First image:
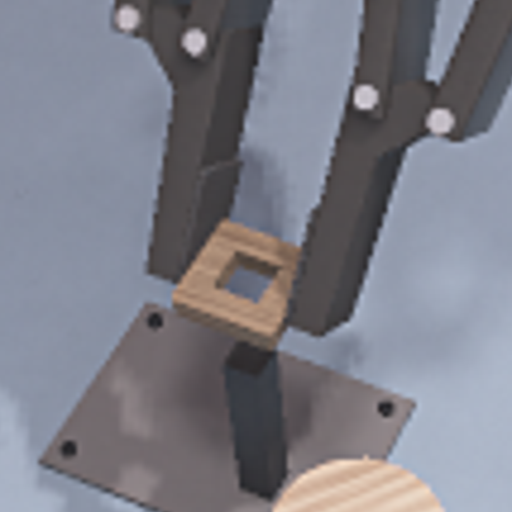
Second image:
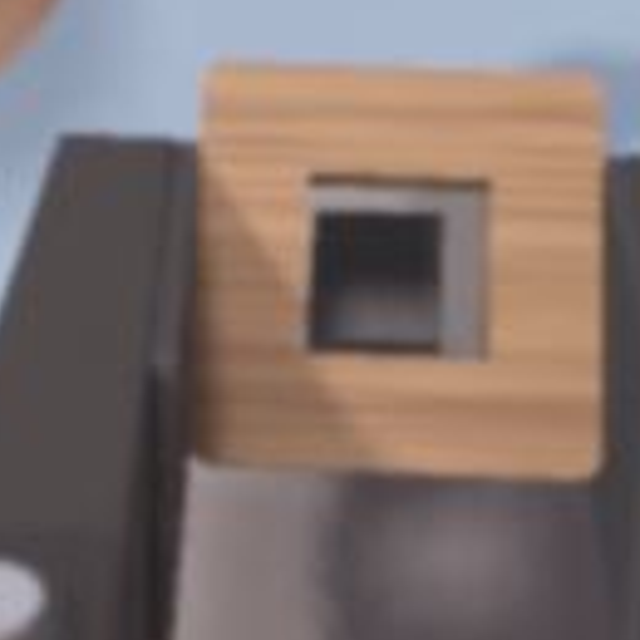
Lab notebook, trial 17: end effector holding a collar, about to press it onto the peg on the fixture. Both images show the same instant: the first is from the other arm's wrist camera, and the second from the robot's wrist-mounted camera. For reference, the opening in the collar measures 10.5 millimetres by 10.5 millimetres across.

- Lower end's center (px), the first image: [248, 292]
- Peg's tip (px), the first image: [249, 356]
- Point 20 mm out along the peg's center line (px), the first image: [243, 299]
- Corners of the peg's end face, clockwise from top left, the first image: [240, 334], [277, 348], [258, 378], [222, 364]
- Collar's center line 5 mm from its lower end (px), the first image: [246, 277]
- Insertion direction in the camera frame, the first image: [0.02, 0.54, 0.84]
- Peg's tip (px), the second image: [378, 274]
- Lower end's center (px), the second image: [392, 276]
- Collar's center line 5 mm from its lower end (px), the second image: [397, 265]
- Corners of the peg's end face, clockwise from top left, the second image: [314, 208], [444, 211], [443, 342], [311, 338]
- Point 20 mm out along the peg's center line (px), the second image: [392, 230]
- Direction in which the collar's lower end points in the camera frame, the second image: [0.03, 0.22, 0.97]
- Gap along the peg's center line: 19.2 mm
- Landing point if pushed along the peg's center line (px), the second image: [379, 313]
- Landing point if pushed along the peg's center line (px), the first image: [254, 347]
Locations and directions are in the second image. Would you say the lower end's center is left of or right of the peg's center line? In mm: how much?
0.0 mm
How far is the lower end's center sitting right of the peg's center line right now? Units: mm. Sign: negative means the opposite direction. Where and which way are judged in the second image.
0.0
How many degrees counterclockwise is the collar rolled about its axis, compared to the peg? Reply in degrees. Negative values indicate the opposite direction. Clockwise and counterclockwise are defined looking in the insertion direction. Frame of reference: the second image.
-1
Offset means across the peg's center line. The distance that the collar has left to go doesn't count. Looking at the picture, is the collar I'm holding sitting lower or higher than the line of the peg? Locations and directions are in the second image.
lower
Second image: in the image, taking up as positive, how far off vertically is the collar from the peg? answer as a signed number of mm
-2.7 mm
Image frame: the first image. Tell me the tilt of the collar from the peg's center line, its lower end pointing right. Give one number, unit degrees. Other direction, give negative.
0
